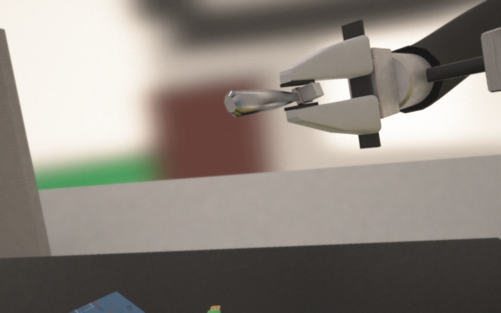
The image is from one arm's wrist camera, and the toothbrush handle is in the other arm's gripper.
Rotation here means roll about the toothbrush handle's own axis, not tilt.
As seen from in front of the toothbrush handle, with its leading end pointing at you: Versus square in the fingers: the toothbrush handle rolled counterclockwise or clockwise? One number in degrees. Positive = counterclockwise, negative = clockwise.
13
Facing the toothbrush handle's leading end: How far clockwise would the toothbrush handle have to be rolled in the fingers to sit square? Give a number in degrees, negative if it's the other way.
13
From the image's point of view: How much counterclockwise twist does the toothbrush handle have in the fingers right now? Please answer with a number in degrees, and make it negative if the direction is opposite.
13
